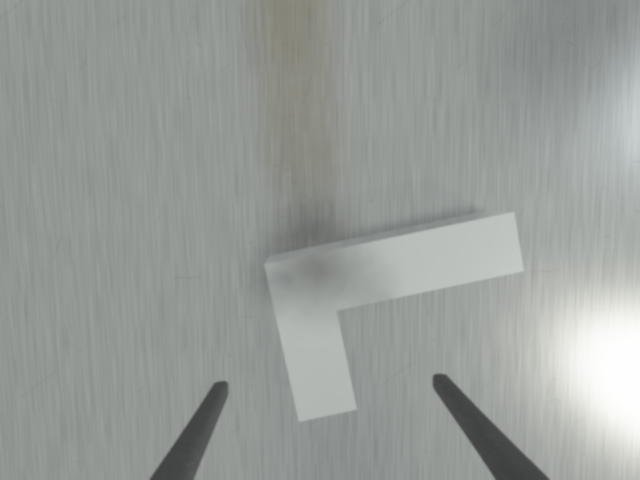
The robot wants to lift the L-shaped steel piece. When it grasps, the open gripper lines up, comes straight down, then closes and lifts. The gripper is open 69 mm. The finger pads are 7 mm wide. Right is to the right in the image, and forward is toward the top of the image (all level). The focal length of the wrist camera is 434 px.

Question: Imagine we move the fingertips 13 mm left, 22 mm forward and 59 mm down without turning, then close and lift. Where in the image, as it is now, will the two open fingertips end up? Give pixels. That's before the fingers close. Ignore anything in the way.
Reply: [221, 287] and [369, 283]

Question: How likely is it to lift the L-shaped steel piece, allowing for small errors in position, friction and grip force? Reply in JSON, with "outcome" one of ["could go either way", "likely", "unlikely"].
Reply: {"outcome": "unlikely"}

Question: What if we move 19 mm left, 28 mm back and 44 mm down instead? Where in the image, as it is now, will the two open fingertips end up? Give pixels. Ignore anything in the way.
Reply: [203, 407] and [359, 402]

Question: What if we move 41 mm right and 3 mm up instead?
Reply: [350, 390] and [555, 383]

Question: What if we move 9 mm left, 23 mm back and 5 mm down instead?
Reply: [206, 445] and [402, 438]

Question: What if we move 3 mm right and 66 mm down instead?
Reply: [258, 330] and [399, 325]

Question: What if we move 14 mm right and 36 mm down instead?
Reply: [278, 351] and [441, 345]

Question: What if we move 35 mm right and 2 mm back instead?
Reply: [333, 394] and [534, 386]

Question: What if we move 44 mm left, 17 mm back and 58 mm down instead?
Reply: [156, 371] and [303, 366]
